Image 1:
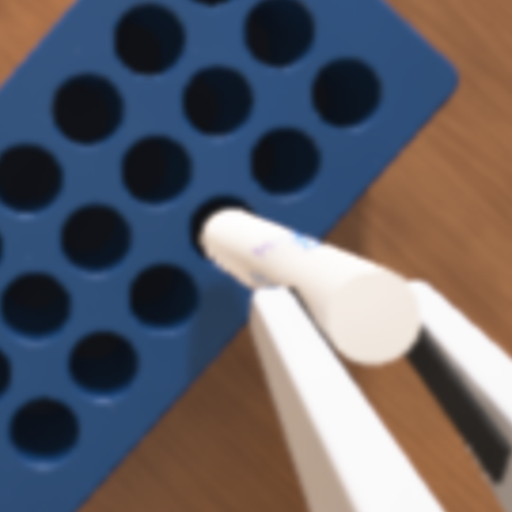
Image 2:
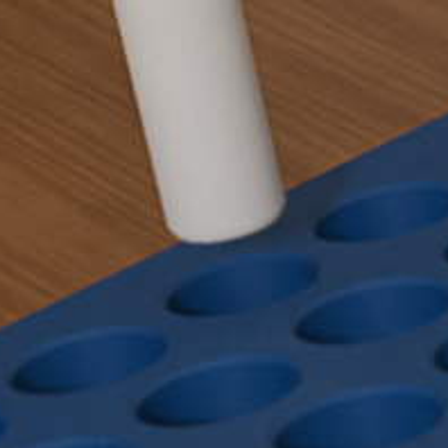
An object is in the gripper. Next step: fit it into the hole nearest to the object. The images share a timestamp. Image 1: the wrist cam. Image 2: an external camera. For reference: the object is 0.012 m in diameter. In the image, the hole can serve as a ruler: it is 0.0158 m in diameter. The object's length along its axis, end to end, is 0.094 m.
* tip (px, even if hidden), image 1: [230, 238]
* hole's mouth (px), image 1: [224, 231]
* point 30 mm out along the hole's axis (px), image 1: [253, 246]
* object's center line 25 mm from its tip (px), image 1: [255, 252]
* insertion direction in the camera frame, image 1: [-0.05, -0.11, 0.99]
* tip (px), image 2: [228, 221]
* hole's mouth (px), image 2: [241, 283]
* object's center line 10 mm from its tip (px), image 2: [206, 126]
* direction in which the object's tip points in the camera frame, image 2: [0.19, 0.86, 0.47]
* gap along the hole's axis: 6.3 mm
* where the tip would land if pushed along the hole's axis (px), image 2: [241, 279]
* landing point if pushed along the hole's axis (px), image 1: [224, 235]
